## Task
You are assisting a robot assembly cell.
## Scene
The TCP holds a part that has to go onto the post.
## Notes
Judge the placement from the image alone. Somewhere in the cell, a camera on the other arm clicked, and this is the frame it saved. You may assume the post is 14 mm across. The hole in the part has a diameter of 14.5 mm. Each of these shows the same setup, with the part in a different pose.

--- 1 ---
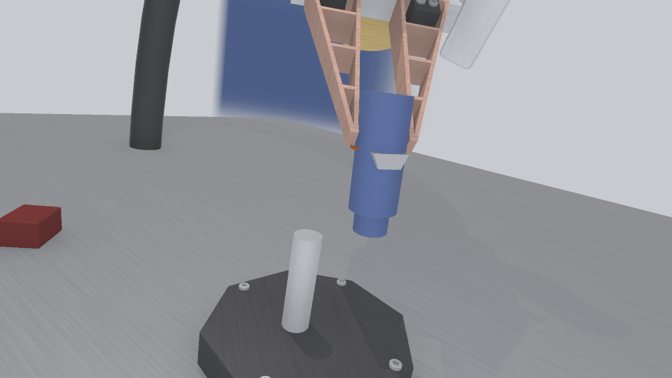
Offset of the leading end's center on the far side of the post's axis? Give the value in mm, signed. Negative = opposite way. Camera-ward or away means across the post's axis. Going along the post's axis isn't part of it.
18

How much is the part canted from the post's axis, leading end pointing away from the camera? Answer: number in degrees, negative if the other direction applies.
0.8

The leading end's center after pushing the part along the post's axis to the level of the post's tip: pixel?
[369, 232]

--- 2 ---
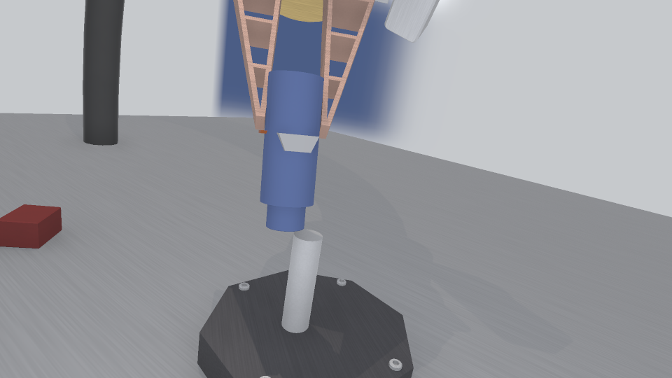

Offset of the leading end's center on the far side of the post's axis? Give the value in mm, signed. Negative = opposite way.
-1

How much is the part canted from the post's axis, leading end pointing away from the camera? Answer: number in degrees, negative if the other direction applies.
-9.1

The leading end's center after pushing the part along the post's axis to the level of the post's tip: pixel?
[284, 232]

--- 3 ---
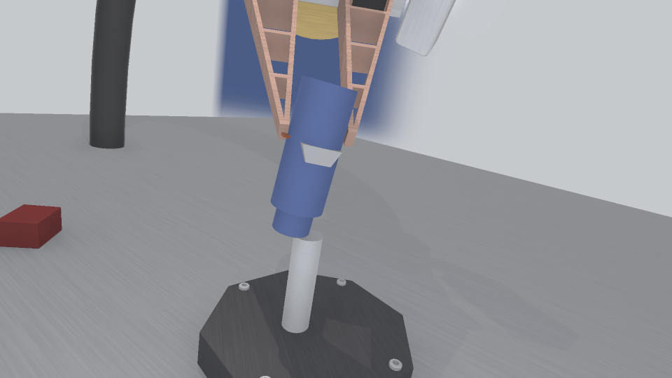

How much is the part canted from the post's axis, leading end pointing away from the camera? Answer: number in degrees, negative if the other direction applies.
-0.7

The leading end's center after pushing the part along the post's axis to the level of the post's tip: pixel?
[290, 232]

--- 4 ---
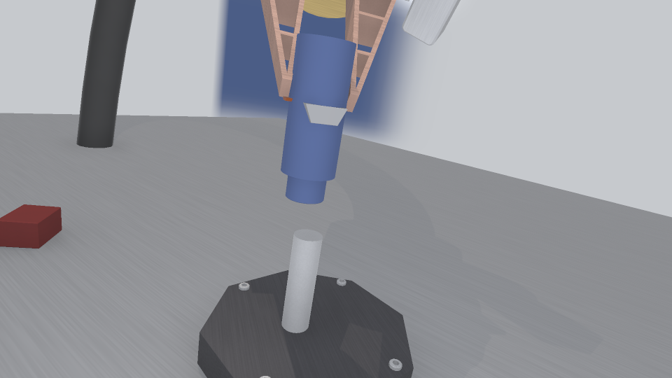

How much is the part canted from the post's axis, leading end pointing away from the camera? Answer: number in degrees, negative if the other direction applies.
0.0

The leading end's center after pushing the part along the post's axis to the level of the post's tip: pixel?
[299, 233]

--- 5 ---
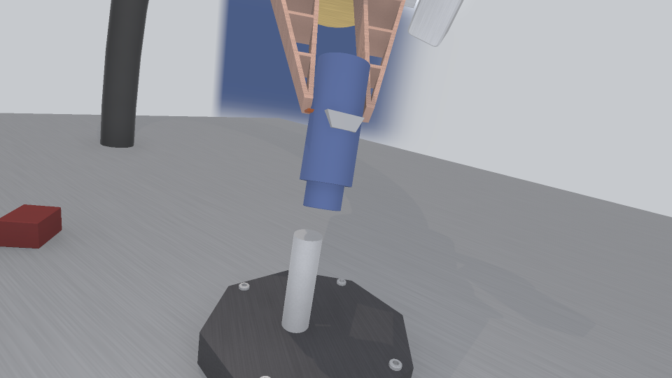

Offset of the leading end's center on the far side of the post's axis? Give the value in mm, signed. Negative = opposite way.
1

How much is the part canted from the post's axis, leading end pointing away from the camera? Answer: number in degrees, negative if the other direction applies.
-16.6

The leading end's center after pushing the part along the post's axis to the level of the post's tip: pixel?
[317, 235]

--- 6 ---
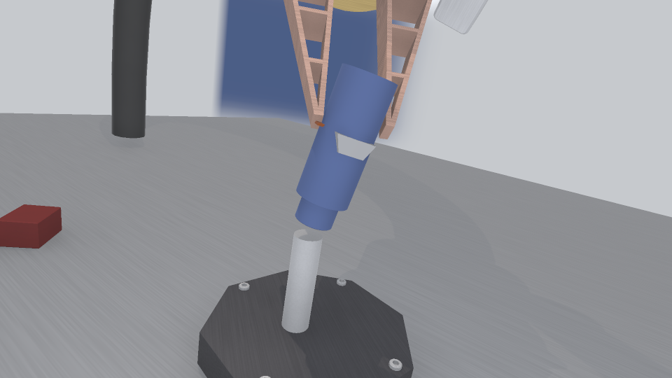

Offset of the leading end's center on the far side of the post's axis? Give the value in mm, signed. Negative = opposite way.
-4

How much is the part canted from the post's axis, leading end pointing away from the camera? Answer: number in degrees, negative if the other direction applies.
-0.7

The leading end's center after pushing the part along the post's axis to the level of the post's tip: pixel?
[310, 238]

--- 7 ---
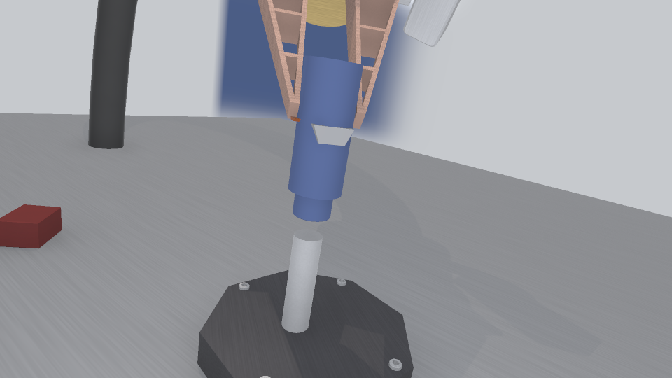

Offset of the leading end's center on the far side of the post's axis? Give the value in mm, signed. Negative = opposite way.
0

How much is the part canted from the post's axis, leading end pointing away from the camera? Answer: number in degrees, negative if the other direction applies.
0.0

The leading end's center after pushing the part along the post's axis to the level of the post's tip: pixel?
[308, 235]

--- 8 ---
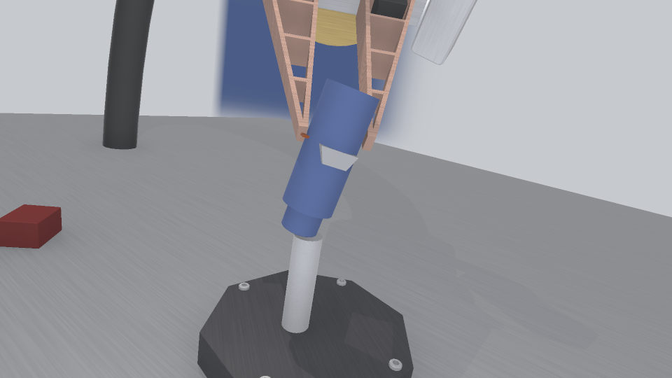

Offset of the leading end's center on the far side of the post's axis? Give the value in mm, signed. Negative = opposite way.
2

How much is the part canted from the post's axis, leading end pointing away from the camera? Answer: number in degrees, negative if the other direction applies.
-0.8

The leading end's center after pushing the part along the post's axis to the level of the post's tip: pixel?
[298, 232]
